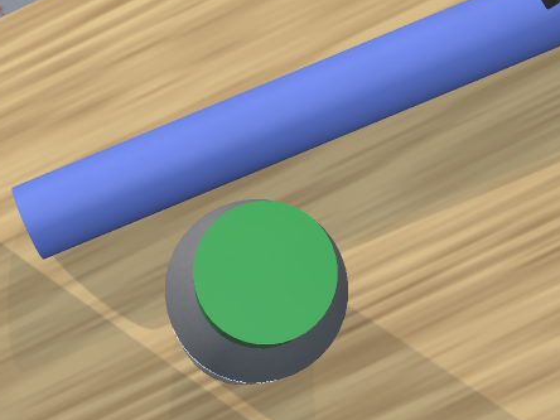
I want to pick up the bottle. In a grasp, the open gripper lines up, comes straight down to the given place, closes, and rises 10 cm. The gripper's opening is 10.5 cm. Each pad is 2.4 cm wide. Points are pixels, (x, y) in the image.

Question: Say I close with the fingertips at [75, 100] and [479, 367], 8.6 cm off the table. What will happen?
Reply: It's held firmly, and lifts cleanly.
